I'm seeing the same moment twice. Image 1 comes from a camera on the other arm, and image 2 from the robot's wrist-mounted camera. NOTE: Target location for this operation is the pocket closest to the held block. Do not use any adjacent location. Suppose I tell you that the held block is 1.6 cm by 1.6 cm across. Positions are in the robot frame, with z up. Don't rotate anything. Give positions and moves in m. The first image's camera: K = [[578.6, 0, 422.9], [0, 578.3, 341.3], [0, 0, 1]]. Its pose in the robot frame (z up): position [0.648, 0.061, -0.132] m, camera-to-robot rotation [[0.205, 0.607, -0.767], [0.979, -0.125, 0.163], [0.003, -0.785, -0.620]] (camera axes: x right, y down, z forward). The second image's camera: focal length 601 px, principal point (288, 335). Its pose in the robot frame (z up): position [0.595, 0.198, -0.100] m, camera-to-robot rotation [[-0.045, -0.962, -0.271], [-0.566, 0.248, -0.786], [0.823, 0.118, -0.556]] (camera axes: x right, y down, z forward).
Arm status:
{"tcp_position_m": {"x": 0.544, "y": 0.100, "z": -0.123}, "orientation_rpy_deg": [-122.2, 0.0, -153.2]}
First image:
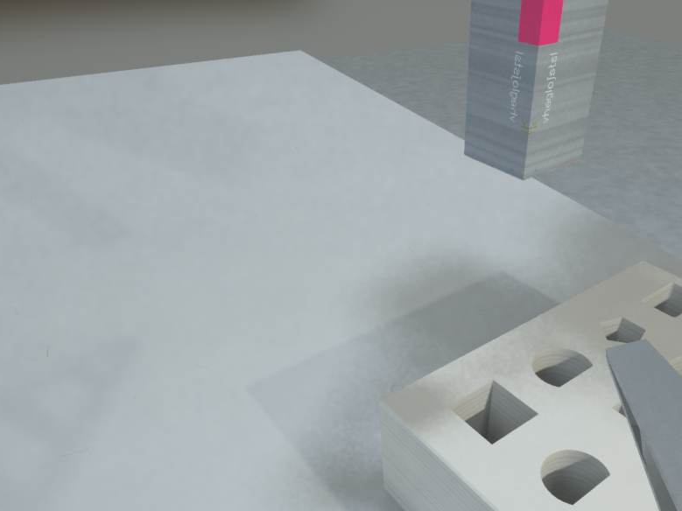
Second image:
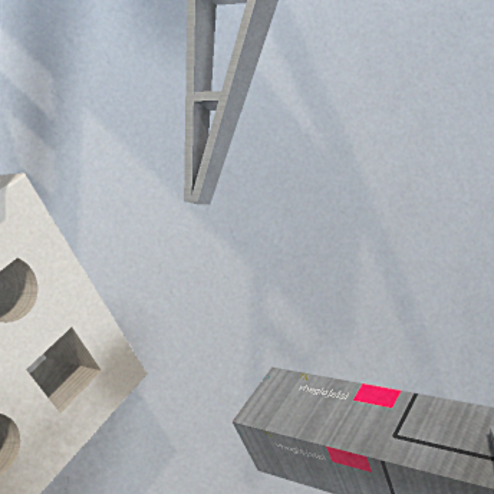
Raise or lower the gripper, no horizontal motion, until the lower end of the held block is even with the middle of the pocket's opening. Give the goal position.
{"x": 0.544, "y": 0.100, "z": -0.193}
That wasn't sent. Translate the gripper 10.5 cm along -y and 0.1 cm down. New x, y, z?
{"x": 0.544, "y": -0.005, "z": -0.124}
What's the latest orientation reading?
[-122.2, 0.0, -153.2]
